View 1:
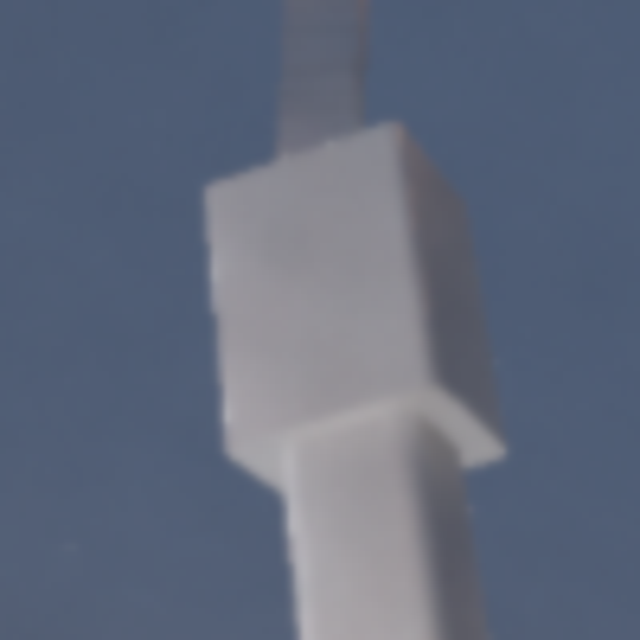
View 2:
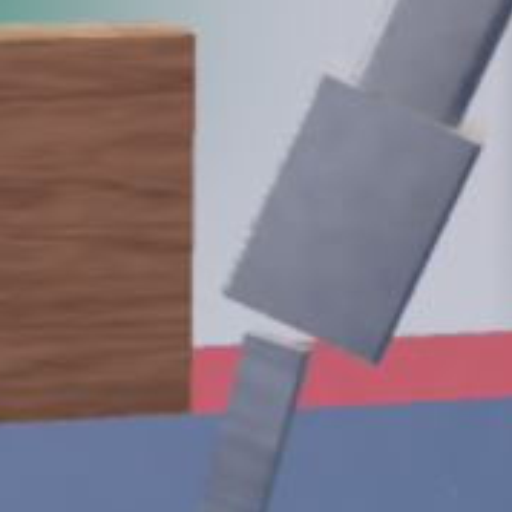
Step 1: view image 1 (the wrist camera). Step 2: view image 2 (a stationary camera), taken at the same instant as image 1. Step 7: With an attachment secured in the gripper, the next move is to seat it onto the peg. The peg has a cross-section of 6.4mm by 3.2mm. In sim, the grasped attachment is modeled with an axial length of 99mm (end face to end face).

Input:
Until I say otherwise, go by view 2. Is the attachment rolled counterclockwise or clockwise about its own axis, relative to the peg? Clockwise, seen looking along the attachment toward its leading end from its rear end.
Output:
Counterclockwise
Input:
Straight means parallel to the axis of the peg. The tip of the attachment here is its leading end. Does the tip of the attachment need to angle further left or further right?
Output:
Further right
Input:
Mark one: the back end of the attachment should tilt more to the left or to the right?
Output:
left
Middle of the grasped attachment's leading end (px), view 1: (339,196)
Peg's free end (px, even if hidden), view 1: (319,168)
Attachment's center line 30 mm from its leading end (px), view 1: (381,521)
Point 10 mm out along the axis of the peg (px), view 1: (315,273)
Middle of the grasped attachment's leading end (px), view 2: (304,316)
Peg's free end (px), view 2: (278,340)
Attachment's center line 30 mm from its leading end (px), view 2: (432,43)
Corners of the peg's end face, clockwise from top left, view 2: (244,332), (254,327), (312,347), (302,352)
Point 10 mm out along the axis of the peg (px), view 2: (304,246)
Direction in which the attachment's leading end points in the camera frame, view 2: [-0.39, 0.85, 0.34]
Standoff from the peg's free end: 3.1 mm
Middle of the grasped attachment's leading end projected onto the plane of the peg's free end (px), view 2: (296,345)
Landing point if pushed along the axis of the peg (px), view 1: (341,164)
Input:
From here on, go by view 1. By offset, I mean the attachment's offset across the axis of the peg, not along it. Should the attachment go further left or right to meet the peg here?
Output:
left
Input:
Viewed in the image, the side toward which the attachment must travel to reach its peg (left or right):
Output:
Left
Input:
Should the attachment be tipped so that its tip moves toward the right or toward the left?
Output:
Its tip should move toward the right.
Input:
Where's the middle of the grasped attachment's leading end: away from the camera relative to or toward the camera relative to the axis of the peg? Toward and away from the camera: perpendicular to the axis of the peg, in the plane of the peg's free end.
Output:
Toward
